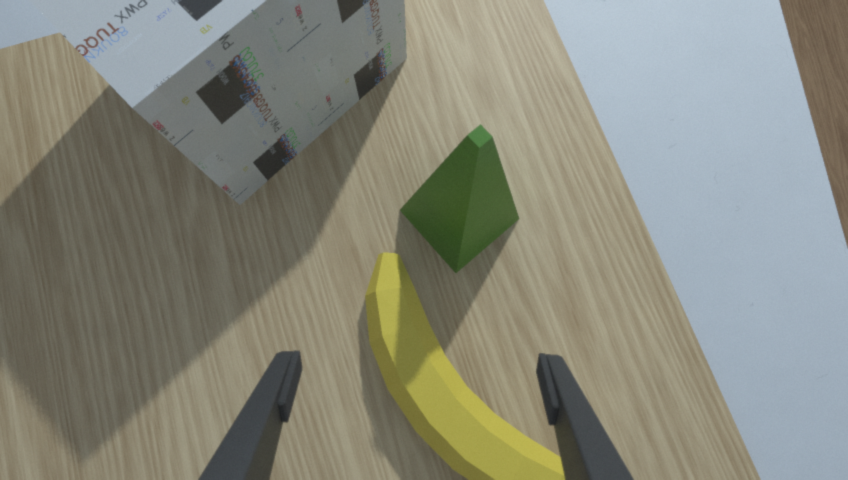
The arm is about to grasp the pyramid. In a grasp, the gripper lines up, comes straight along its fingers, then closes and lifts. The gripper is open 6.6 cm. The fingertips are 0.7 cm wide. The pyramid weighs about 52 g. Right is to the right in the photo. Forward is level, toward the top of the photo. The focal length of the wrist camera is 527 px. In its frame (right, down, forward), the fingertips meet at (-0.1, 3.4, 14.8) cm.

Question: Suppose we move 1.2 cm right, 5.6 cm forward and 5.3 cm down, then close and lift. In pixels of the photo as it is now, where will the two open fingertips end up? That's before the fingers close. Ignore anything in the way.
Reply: (368, 218) and (532, 220)

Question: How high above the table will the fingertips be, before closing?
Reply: 4.0 cm

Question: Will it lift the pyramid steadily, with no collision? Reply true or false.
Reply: false
